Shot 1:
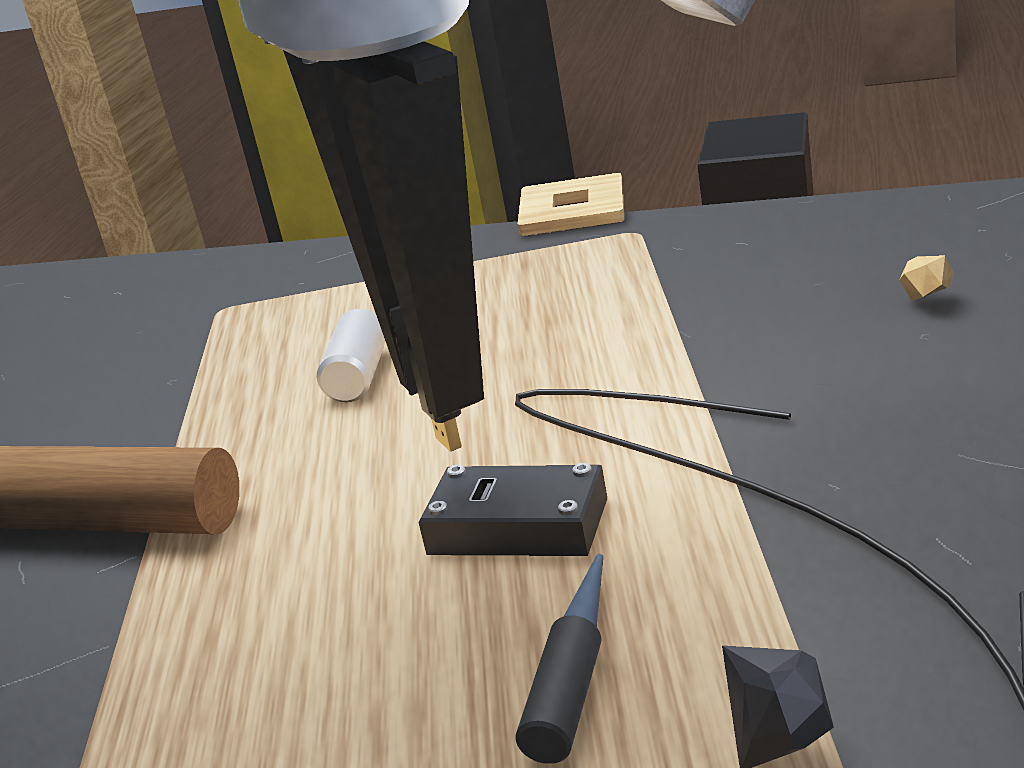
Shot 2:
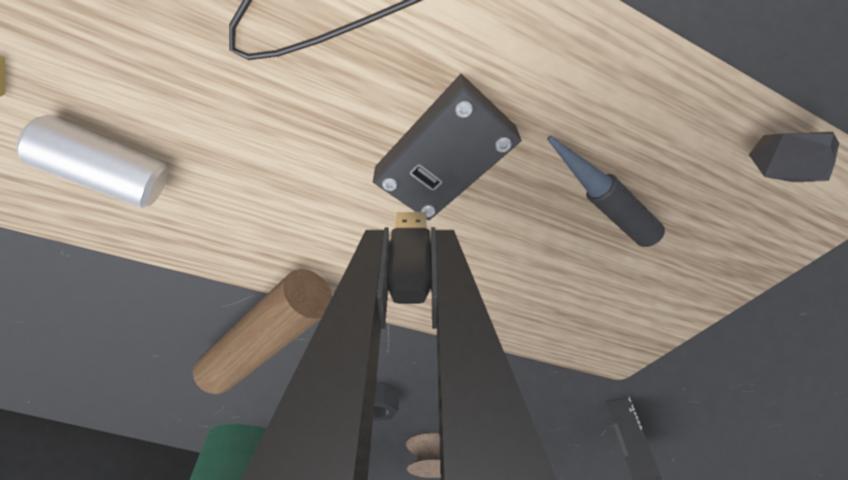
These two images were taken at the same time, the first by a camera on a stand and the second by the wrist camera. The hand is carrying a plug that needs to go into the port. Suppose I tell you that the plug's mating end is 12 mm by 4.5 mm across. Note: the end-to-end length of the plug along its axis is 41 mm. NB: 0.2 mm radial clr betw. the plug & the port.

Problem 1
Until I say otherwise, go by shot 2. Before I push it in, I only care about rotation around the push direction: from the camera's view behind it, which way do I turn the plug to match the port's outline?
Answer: Clockwise
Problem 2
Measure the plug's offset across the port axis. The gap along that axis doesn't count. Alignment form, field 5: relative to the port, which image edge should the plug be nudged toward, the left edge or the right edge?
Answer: Right edge
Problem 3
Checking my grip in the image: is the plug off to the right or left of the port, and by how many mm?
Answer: Left, 5.7 mm
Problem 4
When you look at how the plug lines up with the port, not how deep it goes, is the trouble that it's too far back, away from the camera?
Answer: Yes
